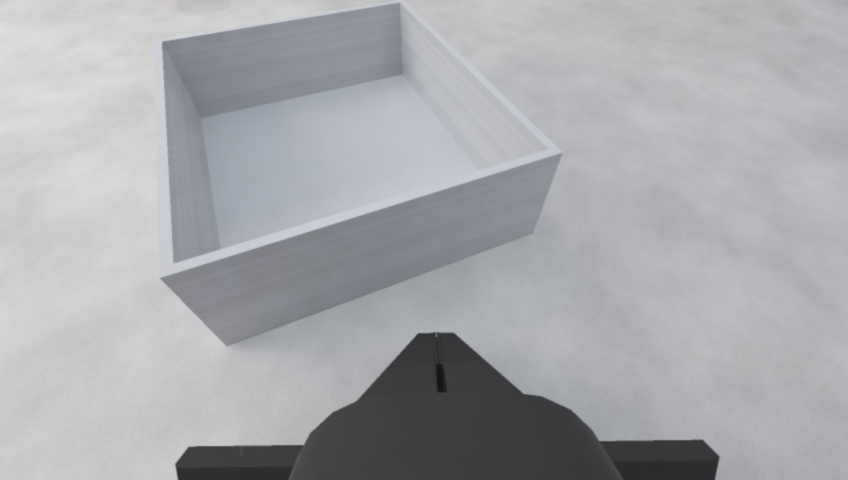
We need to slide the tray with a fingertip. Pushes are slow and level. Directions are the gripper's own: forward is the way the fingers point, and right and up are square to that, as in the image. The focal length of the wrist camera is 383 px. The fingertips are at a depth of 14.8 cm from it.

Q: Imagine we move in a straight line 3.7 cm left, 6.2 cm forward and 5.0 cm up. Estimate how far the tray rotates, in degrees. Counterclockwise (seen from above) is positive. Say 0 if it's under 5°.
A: 0
